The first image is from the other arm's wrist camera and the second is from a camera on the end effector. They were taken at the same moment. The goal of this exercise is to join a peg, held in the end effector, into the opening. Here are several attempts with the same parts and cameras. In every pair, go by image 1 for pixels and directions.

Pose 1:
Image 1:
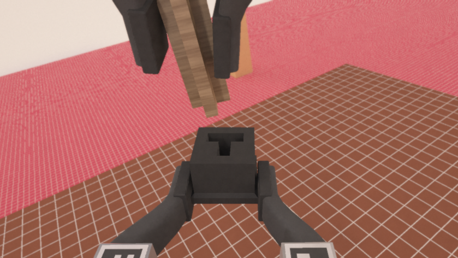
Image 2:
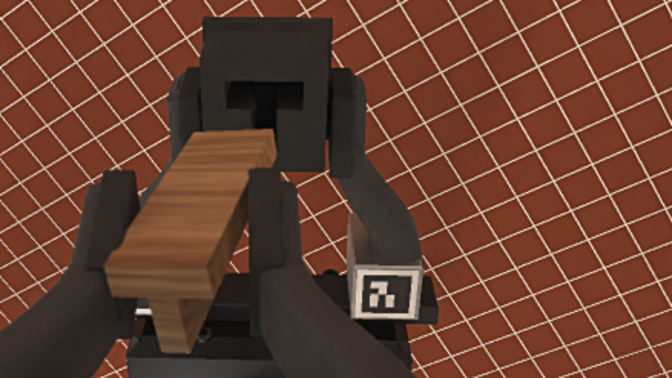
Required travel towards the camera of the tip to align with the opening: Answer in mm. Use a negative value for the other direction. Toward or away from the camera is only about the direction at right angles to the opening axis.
-1.0
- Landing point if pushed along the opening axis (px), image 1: [215, 145]

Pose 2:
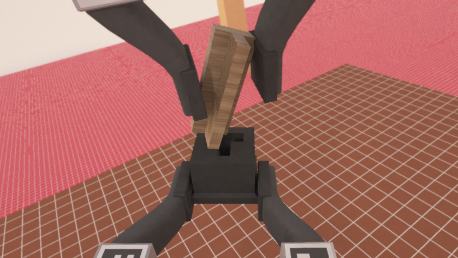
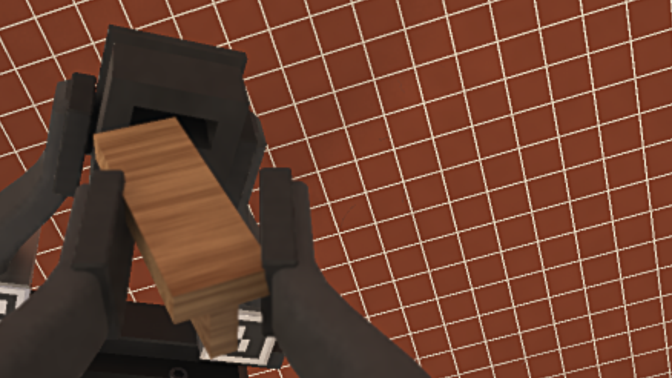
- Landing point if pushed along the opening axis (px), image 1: [211, 144]

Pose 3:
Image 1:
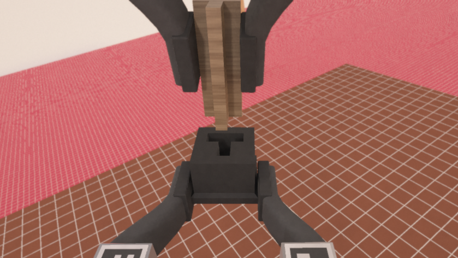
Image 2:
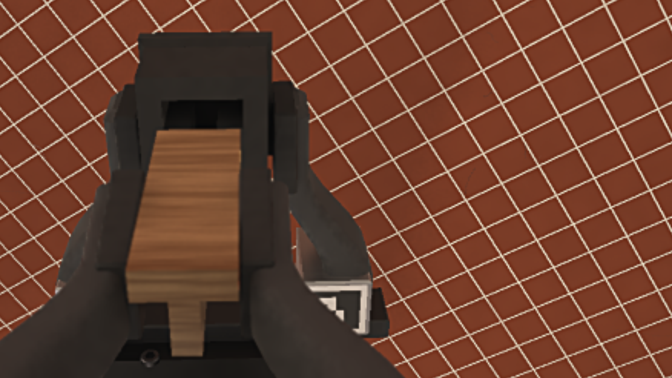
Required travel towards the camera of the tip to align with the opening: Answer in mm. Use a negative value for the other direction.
0.0
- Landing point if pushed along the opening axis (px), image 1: [224, 143]

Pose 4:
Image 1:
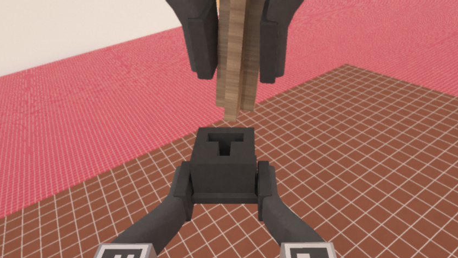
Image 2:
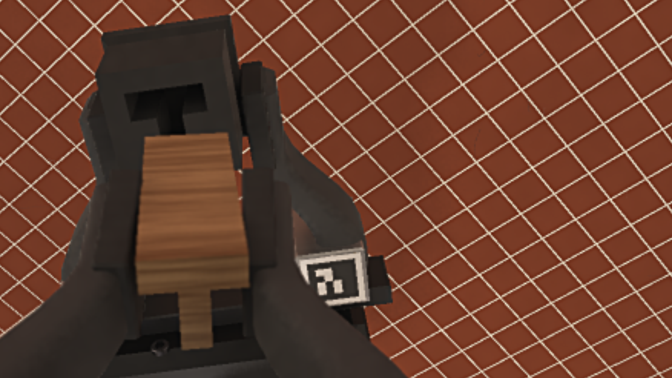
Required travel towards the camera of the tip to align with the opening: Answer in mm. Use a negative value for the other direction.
-2.7
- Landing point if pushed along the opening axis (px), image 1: [234, 147]

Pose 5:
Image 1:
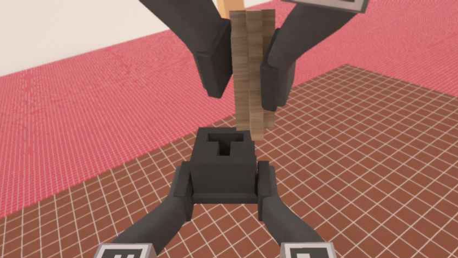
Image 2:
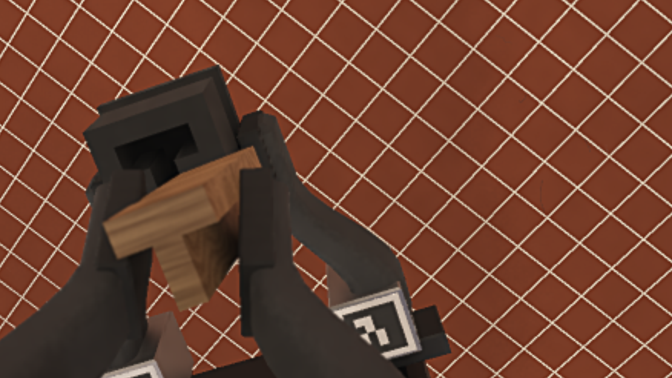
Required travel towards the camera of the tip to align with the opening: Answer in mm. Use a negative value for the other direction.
-6.8
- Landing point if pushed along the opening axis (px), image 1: [255, 152]

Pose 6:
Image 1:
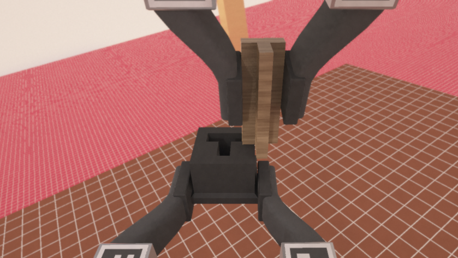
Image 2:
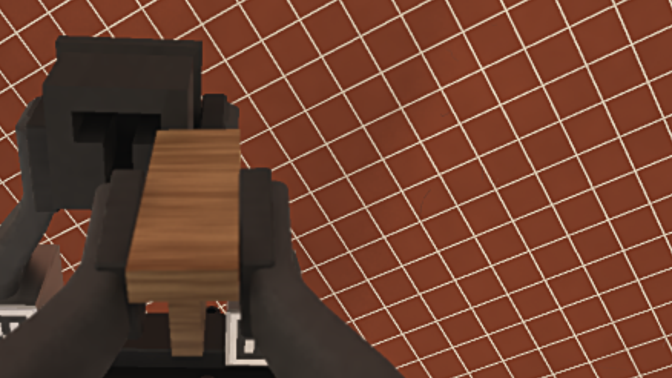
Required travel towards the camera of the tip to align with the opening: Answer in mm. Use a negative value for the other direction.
-2.9
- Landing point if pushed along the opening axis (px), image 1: [260, 147]
